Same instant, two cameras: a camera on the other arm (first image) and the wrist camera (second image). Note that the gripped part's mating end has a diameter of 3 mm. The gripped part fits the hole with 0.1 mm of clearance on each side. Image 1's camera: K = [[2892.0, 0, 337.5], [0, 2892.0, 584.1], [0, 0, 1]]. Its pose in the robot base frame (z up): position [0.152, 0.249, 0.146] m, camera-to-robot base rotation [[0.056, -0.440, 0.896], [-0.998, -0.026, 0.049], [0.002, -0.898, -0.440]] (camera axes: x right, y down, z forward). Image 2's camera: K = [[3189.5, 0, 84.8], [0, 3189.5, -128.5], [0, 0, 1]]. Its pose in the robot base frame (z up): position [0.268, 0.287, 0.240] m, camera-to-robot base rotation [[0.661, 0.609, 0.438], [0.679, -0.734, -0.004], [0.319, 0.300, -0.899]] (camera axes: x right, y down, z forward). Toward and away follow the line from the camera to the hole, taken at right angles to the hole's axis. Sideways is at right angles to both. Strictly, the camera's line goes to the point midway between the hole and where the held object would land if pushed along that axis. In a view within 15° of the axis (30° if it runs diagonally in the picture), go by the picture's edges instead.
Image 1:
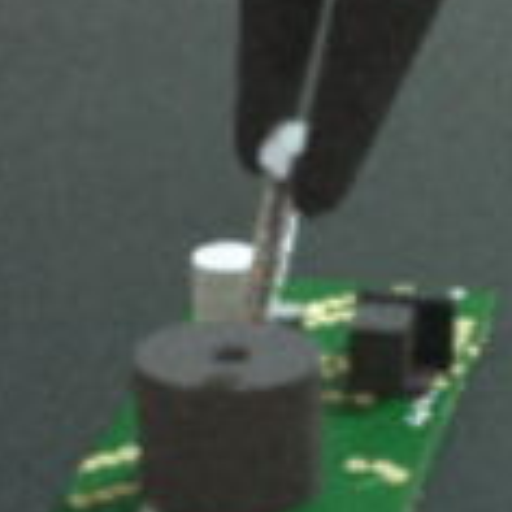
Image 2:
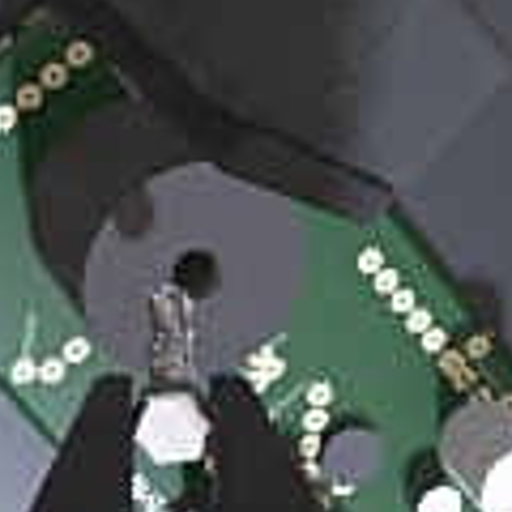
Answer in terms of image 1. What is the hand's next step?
Tilt the gripped part's rear end 11 degrees left and 16 degrees to the far side, pivoting on its tip. Move the gripped part 2.2 mm left and 3.0 mm to the far side. Then push it straight in.
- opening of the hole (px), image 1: (228, 353)
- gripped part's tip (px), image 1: (254, 318)
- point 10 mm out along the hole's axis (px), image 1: (226, 244)
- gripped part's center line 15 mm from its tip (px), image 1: (287, 174)
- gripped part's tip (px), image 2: (167, 304)
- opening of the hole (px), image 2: (196, 273)
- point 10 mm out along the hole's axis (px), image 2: (249, 335)
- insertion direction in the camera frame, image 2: [-0.32, -0.30, 0.90]
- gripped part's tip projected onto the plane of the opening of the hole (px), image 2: (146, 277)
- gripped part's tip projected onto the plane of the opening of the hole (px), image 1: (254, 366)
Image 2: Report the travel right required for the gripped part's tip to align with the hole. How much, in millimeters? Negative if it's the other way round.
2.9
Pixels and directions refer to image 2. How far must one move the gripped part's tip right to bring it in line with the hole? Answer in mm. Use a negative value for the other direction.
2.9
